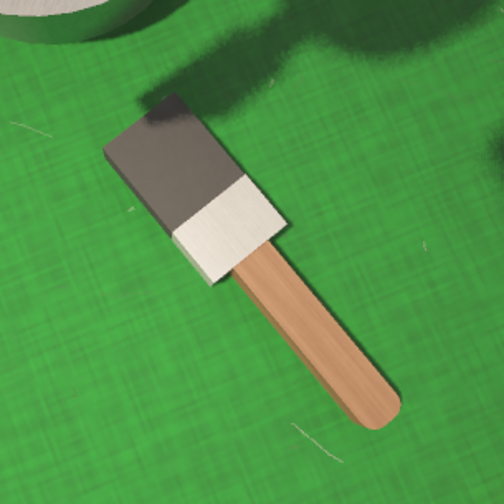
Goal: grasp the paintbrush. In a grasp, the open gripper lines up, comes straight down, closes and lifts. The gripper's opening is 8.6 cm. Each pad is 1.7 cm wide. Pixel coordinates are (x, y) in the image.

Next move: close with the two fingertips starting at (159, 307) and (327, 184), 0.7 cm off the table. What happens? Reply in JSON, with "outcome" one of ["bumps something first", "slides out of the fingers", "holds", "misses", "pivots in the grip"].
{"outcome": "holds"}
